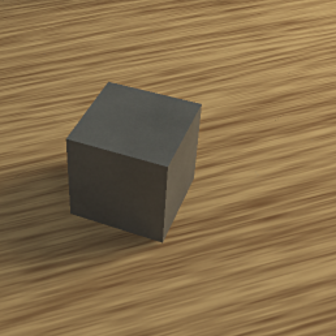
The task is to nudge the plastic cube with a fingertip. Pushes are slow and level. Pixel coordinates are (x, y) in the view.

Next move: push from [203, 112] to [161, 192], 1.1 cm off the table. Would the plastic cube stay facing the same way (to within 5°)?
No.
